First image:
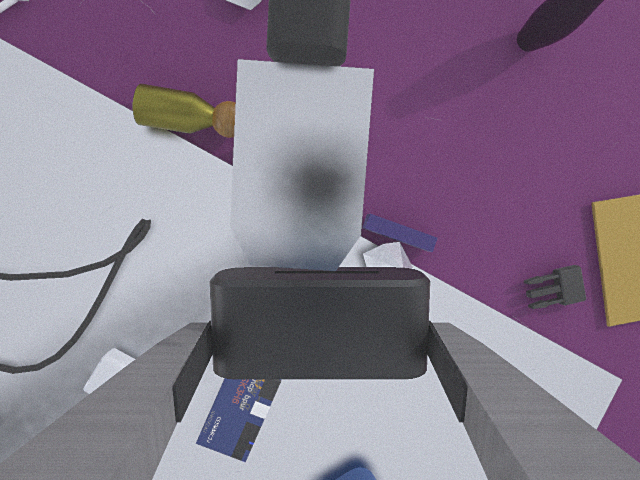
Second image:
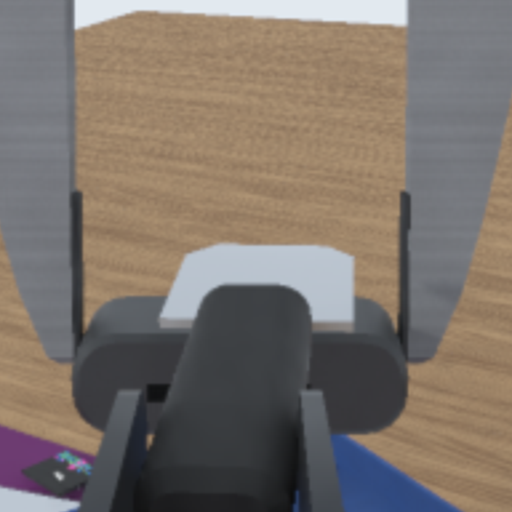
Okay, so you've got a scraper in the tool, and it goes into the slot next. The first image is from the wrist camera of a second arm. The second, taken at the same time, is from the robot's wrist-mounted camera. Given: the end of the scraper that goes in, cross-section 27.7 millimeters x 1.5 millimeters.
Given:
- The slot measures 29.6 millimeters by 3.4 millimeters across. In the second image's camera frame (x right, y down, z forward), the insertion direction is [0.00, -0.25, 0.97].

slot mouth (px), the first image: (326, 272)
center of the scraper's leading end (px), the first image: (293, 267)
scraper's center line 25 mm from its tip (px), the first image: (300, 150)
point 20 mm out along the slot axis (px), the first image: (327, 201)
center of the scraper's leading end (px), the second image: (272, 247)
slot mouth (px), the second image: (228, 393)
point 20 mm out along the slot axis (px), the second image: (226, 432)
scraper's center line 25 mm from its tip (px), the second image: (263, 289)
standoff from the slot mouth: 7.4 mm
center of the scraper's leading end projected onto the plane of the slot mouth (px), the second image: (272, 237)
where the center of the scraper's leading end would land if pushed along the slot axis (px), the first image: (293, 301)
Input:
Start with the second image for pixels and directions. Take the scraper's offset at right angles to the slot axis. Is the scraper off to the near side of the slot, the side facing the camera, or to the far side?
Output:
near
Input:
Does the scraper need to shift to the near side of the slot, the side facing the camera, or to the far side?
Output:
far
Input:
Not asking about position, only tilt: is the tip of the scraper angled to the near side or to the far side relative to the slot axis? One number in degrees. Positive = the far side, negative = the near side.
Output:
-2
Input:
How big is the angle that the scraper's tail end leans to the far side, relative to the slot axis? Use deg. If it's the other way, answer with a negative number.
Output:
+2
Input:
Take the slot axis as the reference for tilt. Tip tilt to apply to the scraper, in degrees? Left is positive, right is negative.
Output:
+4°
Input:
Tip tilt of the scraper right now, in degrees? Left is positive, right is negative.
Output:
-4°
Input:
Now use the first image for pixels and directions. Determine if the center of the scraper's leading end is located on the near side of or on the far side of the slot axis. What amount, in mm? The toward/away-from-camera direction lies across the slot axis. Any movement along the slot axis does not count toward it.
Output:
near side, 28.5 mm
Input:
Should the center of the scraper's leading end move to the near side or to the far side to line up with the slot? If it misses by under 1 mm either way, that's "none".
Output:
far side
